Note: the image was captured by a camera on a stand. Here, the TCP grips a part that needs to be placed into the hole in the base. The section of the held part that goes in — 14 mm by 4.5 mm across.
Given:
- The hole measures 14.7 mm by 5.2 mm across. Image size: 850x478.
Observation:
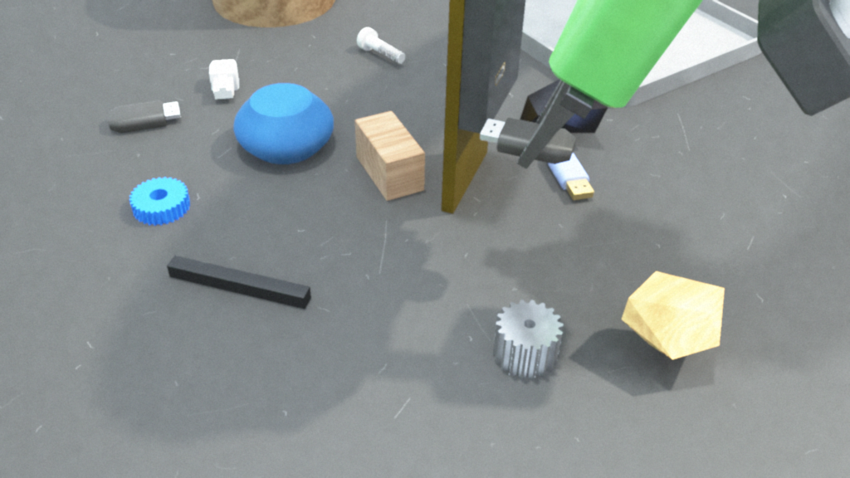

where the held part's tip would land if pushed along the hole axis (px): (471, 127)
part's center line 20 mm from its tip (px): (525, 139)
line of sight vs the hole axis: 78 degrees
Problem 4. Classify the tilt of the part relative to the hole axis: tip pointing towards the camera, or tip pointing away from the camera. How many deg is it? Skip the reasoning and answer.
2 degrees towards
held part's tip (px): (483, 130)
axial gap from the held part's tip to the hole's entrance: 6 mm
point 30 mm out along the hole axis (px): (558, 87)
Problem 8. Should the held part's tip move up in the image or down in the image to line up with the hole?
up
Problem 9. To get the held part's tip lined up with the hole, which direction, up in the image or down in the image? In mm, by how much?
27 mm up
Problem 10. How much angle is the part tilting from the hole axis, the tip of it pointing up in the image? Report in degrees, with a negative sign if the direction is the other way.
-1
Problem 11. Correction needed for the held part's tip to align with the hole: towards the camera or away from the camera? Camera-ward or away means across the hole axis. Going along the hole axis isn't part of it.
away
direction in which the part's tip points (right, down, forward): [-0.95, -0.23, 0.22]
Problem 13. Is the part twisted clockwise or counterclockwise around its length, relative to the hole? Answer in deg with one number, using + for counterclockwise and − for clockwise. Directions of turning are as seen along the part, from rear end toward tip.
-2
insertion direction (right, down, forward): [-0.93, -0.25, 0.25]
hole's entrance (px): (499, 74)
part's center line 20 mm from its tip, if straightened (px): (525, 139)
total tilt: 2 degrees
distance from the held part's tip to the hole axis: 44 mm
